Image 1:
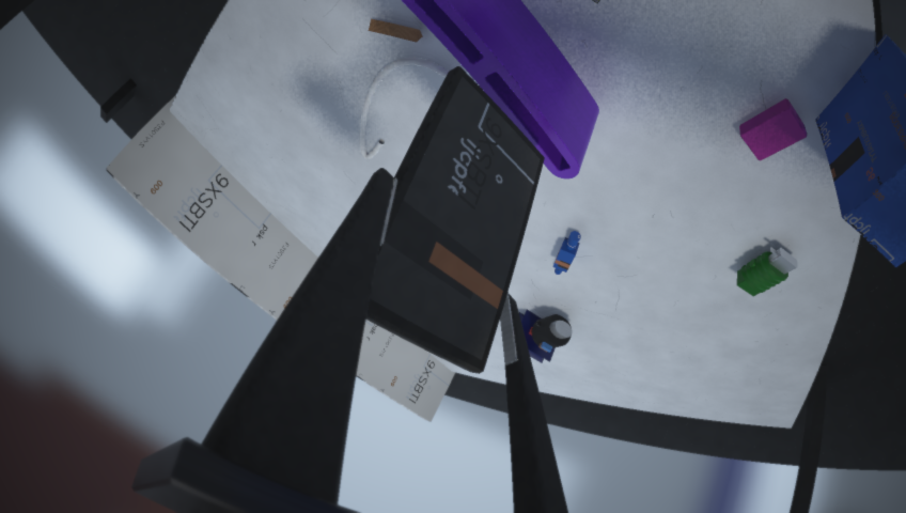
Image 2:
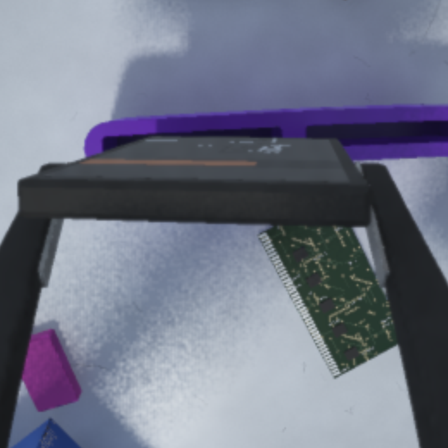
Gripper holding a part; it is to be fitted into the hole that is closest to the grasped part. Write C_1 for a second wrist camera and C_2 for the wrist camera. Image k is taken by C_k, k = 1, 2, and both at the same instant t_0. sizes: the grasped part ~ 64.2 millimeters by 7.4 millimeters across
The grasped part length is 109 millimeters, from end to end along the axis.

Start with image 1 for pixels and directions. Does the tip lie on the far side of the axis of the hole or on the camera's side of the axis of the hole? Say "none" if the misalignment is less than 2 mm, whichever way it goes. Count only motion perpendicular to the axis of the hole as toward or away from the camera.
camera's side
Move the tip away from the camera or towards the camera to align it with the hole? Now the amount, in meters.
0.010 m away
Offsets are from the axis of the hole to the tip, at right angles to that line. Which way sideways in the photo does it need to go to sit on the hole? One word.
right
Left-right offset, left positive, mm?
14 mm
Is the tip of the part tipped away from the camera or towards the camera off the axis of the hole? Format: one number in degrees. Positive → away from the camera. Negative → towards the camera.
-4
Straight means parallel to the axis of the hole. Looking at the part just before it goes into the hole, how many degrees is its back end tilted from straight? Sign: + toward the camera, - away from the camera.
-4°
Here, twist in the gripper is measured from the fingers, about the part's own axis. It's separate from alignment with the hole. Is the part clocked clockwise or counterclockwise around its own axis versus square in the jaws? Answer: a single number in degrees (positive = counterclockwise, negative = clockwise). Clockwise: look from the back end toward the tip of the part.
0
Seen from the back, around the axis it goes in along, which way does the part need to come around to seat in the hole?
Counterclockwise
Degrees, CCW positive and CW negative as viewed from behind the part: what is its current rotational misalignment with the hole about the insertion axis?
-3°
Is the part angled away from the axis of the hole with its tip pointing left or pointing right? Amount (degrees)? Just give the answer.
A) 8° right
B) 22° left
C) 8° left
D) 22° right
C
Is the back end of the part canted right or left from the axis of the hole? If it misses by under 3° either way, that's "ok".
right
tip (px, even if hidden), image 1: [500, 115]
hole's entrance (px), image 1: [530, 124]
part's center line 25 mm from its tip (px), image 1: [486, 154]
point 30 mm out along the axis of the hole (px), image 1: [510, 162]
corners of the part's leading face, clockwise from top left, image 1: [452, 70], [460, 66], [542, 155], [534, 157]
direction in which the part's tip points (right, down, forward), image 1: [0.31, -0.87, 0.39]
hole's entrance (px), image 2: [192, 142]
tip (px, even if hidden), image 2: [242, 147]
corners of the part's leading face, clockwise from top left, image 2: [152, 139], [335, 142], [334, 156], [152, 154]
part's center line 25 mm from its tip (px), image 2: [235, 155]
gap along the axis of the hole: 0.015 m
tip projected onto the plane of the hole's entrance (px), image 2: [240, 144]
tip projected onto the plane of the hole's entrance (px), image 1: [511, 97]
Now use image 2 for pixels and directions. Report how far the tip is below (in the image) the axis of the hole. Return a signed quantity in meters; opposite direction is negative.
+0.001
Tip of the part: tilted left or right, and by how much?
Right by 9°
